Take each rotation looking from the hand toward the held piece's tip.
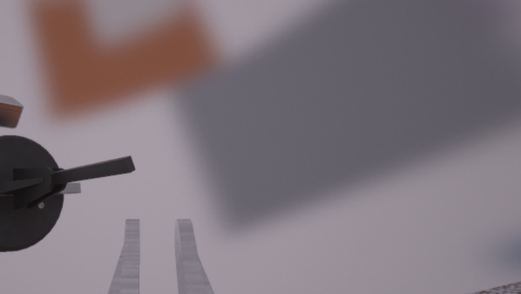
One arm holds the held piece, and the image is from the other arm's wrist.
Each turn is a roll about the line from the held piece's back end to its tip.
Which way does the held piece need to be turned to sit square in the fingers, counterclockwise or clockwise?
Counterclockwise
